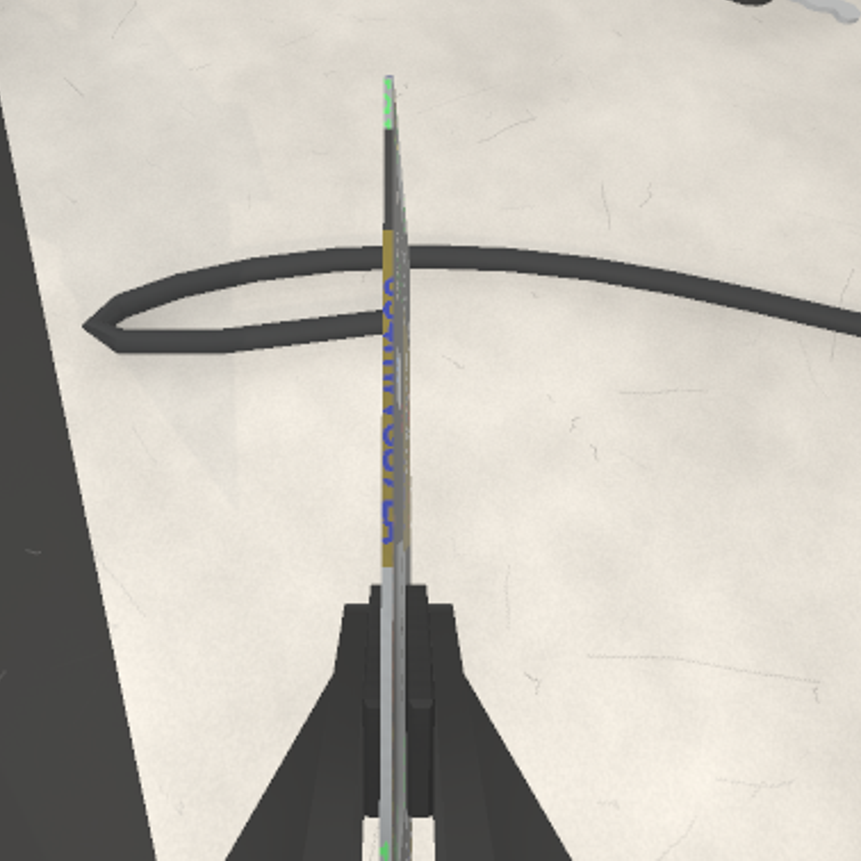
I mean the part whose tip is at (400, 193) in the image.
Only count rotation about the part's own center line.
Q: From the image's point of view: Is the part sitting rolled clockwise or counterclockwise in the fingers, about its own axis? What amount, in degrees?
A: counterclockwise, 2 deg

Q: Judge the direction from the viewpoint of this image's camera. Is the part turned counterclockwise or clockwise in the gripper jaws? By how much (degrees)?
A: counterclockwise, 2 deg
